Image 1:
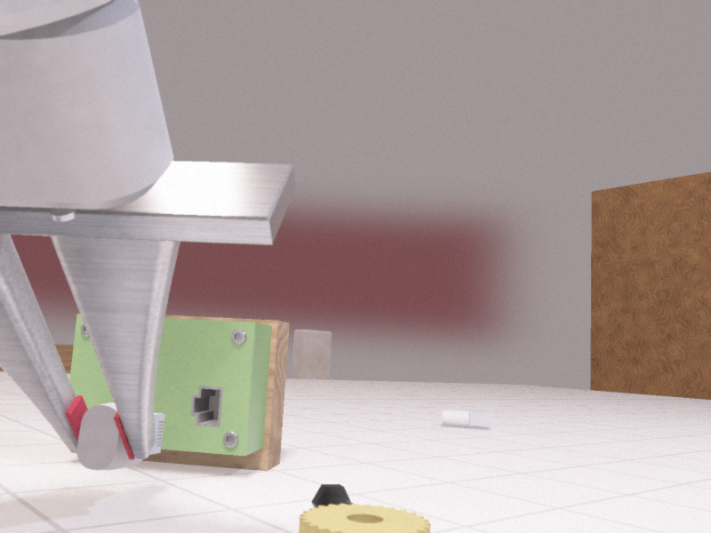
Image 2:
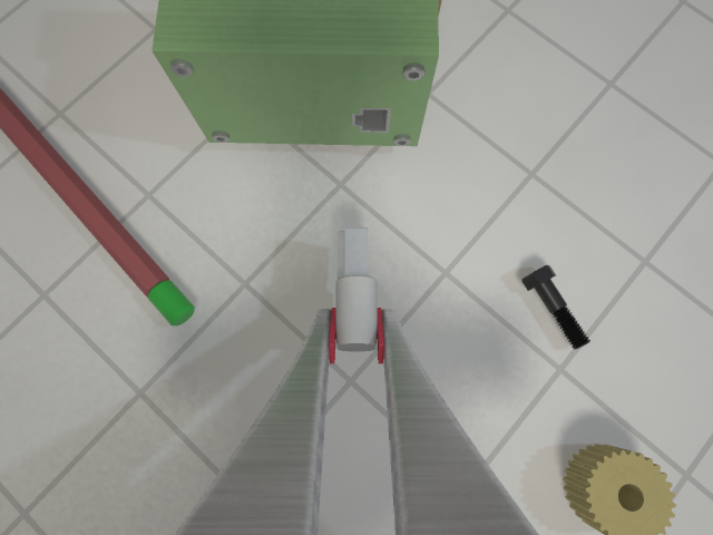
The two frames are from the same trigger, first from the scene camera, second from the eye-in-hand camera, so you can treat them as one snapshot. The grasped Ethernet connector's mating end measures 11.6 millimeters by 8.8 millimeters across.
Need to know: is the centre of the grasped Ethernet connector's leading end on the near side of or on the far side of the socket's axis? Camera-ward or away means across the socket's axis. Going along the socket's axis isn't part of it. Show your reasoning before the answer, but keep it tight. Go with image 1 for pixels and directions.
Image 1: tip at (152, 432), socket at (209, 406)
Image 2: tip at (356, 234), socket at (374, 120)
Let g be the gap along the axis, d the offset away from image 1's camera, and s the offset downward in image 1
s ≈ 4.6 mm
In image 1 it looks 17.8 mm out along the axis: 0.36 g + 0.93 d - 0.02 s = 17.8
In image 2 it looks 32.6 mm out along the axis: 0.87 g + 0.12 d + 0.48 s = 32.6
Solving: g = 34.1 mm, d = 6.0 mm
=> Far side

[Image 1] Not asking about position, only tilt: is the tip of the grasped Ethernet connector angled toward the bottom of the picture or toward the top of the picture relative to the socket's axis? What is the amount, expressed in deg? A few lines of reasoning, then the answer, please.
Tip at (152, 432)
30 mm back along its center line: (105, 436)
If it were straight, that would be at (101, 444)
The difference has a component of 6.8 px toward the top of the picture
At about 3.87 px/mm, that's 6.8 / 3.87 = 1.8 mm
Its tail end leans asin(1.8 / 30) = 3° that way, so its tip points toward the bottom of the picture
=> 3 deg down

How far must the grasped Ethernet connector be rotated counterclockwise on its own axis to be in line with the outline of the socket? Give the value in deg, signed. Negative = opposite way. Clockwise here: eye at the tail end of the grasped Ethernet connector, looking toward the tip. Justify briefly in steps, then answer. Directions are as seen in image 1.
Across its tip, its midline runs from (150, 451) to (155, 413)
Matched to the socket, that would run from (150, 451) to (155, 413)
So it's rolled about 0°
=> 0

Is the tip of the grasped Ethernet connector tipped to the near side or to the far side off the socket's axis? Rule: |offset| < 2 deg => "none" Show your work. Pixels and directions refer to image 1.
If it were straight, the grasped Ethernet connector would be seen about 26° from end-on
It's seen about 23° from end-on
Its tail end leans 26 - 23 = 3° to the near side, so its tip points to the far side
=> Far side
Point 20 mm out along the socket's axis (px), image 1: (187, 410)
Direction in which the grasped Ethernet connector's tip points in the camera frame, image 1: [0.12, 0.21, 0.97]
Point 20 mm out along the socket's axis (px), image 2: (373, 182)
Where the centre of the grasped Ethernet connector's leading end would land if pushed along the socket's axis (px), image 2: (359, 130)
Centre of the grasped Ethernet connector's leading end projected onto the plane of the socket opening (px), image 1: (195, 422)

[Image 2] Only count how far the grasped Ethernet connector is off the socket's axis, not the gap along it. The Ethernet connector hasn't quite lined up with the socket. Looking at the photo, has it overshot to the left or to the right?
It has overshot to the left.

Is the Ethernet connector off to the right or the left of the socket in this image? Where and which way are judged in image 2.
The left

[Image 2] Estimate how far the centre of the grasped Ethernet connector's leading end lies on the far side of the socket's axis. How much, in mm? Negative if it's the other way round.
6.0
